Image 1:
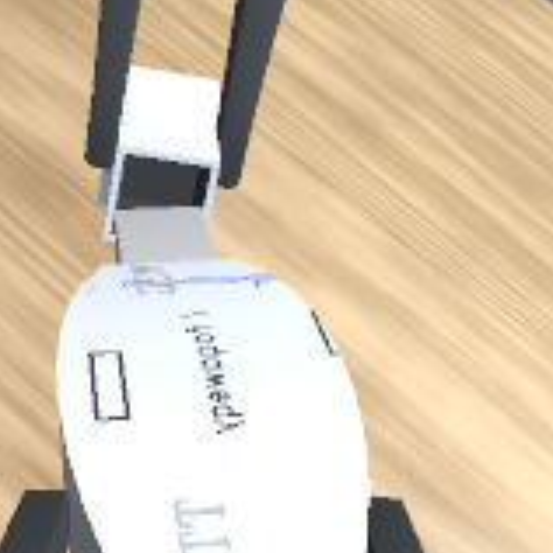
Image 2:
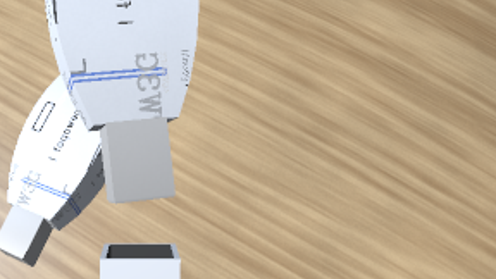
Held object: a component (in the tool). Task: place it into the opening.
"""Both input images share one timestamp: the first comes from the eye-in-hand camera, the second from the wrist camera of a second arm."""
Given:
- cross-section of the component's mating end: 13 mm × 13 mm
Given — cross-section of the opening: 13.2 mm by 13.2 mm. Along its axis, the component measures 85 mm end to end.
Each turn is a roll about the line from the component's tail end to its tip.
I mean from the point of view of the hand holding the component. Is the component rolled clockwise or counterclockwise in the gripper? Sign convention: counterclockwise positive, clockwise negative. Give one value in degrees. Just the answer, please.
0
